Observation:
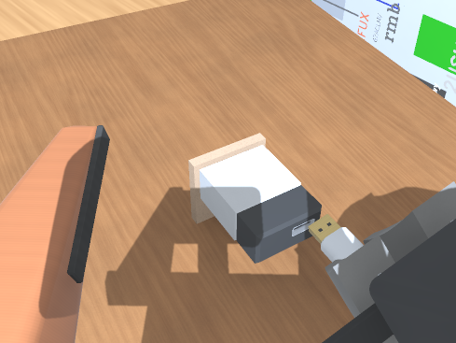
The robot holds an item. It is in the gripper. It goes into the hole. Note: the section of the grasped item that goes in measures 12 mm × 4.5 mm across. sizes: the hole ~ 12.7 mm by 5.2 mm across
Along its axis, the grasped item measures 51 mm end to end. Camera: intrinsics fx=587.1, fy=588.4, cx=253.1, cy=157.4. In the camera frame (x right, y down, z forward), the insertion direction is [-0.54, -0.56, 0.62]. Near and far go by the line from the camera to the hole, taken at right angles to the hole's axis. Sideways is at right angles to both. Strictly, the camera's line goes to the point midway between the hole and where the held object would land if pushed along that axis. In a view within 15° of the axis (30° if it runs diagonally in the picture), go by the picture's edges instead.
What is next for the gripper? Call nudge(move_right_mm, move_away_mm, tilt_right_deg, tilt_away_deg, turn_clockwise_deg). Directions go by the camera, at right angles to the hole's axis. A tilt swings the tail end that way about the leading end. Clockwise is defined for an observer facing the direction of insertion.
nudge(-6.9, -0.5, 1, 1, 13)
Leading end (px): (318, 222)
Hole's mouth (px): (303, 227)
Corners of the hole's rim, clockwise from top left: (293, 228), (314, 218), (313, 225), (292, 236)
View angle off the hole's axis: 60°
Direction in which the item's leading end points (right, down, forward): [-0.53, -0.56, 0.64]
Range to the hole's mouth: 29.1 cm
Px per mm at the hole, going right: 2.0
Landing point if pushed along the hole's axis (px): (313, 217)
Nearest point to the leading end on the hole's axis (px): (307, 231)
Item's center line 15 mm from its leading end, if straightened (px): (337, 242)
